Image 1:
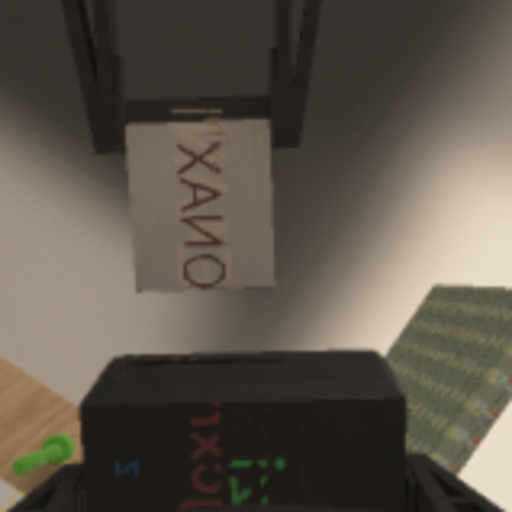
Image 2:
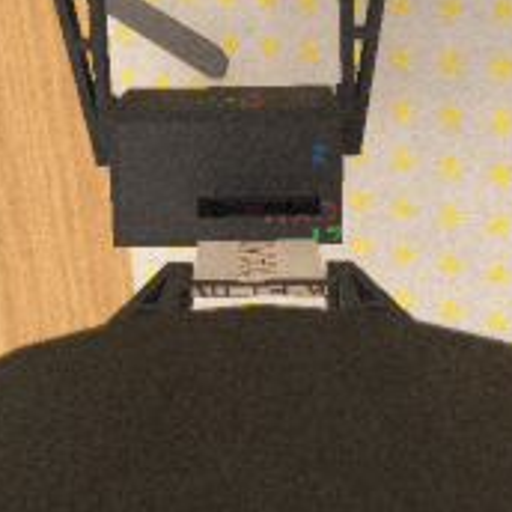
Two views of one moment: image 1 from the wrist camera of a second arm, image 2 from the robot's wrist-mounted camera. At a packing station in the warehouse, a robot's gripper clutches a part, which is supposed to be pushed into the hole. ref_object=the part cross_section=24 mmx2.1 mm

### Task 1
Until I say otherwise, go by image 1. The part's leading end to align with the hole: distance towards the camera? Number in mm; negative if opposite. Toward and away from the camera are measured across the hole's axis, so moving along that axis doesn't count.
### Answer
+5.2
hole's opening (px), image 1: (203, 360)
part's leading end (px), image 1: (205, 289)
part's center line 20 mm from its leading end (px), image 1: (199, 171)
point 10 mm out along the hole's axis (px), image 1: (201, 303)
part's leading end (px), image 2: (257, 245)
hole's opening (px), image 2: (258, 206)
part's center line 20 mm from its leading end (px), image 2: (258, 272)
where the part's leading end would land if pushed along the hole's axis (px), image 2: (256, 230)
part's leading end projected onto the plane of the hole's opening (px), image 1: (207, 354)
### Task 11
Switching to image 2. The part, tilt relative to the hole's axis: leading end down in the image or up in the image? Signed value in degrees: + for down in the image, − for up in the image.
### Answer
+2
